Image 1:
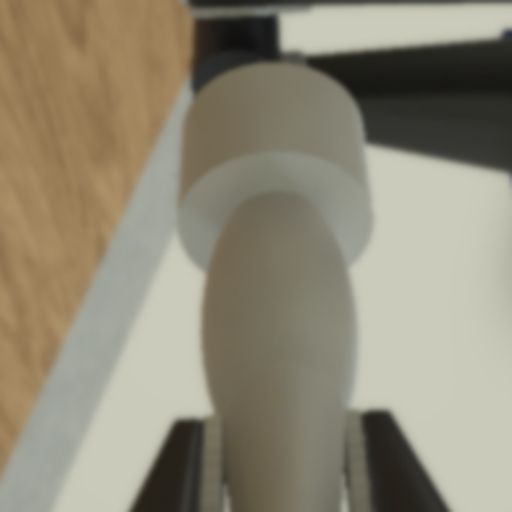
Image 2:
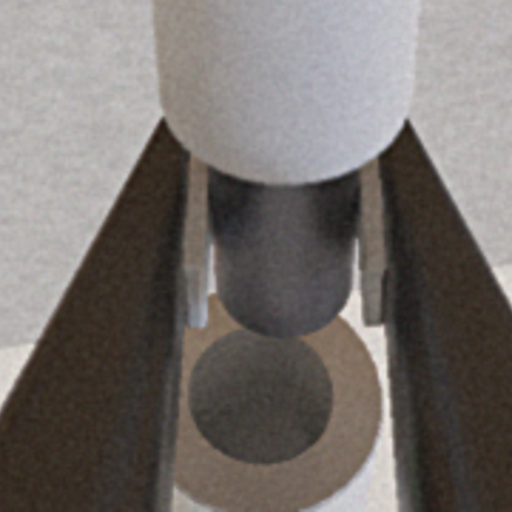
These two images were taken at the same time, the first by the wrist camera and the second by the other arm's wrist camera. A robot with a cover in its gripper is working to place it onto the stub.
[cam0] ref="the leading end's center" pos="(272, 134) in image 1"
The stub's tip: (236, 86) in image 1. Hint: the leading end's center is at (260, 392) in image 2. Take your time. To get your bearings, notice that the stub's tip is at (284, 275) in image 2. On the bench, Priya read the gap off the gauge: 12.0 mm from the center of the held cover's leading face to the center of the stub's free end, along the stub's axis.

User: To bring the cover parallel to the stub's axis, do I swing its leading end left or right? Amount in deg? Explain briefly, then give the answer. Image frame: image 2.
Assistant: Leading end at (260, 392)
20 mm back along its center line: (249, 496)
If it were straight, that would be at (262, 497)
The difference has a component of 13.3 px left
At about 9.62 px/mm, that's 13.3 / 9.62 = 1.4 mm
Its rear end leans asin(1.4 / 20) = 4° that way, so its leading end points right
Final answer: 4 degrees left
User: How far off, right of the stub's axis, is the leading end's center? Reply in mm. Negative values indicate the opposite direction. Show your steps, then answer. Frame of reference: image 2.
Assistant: Leading end at (260, 392), stub at (284, 275)
Gap along the axis ≈ 12.0 mm
Pushed straight on, it lands at (259, 319)
Its miss has a component of 24.3 px left
Scale that way ≈ 11.0 px/mm
Offset = 24.3 / 11.0 = 2.2 mm
Final answer: -2.2
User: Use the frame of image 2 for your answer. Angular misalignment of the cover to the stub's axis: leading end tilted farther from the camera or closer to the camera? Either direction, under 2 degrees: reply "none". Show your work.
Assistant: Leading end at (260, 392)
20 mm back along its center line: (249, 496)
If it were straight, that would be at (262, 497)
The difference has a component of 1.2 px farther from the camera
At about 9.63 px/mm, that's 1.2 / 9.63 = 0.1 mm
Its rear end leans asin(0.1 / 20) = 0° that way
Final answer: none
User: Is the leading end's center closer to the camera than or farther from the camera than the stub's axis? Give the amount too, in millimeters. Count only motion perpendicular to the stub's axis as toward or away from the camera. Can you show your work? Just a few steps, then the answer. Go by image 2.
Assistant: Image 2: leading end at (260, 392), stub at (284, 275)
Image 1: leading end at (272, 134), stub at (236, 86)
Let g be the gap along the axis, d the offset away from image 2's camera, and s the offset to the right in image 2
s ≈ -2.2 mm
In image 2 it looks 10.6 mm out along the axis: 0.57 g - 0.82 d - 0.01 s = 10.6
In image 1 it looks 4.6 mm across the axis (right is positive): -1.0 d - 0.01 s = 4.6
Solving: g = 12.0 mm, d = -4.6 mm
Final answer: 4.6 mm closer
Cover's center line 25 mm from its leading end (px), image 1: (277, 272)
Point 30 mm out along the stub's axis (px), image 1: (238, 249)
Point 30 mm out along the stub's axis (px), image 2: (283, 444)
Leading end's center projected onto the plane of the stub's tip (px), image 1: (270, 74)
